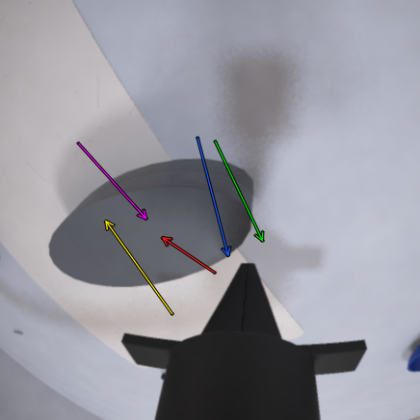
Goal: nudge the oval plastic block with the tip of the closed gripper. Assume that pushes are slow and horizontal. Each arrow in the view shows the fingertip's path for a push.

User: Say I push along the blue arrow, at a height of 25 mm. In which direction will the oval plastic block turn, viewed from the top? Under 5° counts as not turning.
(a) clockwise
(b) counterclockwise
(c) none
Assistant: a

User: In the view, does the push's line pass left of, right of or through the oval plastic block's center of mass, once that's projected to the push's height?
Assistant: Right of it

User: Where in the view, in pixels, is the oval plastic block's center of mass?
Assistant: (138, 228)

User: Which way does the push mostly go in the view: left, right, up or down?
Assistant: down

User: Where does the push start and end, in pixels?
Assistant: From (197, 137) to (228, 255)
